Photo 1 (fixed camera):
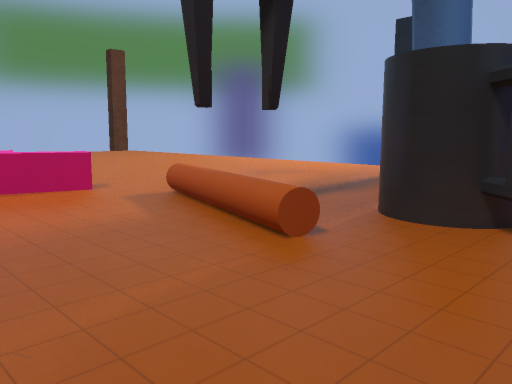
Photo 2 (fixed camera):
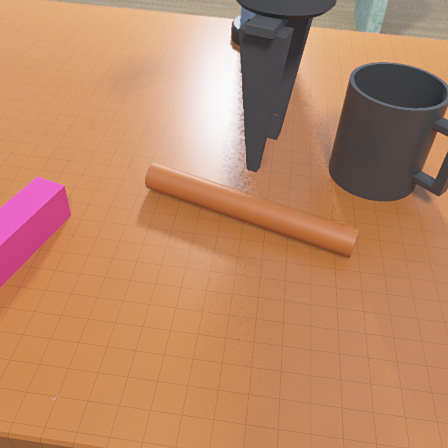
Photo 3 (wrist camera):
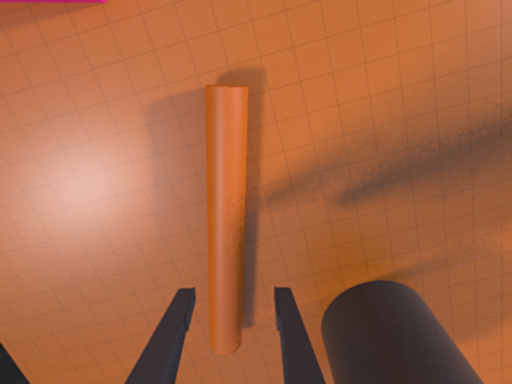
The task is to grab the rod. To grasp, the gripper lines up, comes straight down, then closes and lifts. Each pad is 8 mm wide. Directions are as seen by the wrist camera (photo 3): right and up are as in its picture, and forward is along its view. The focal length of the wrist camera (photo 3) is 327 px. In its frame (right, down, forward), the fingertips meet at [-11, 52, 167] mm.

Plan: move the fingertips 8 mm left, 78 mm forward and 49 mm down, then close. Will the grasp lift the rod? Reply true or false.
true
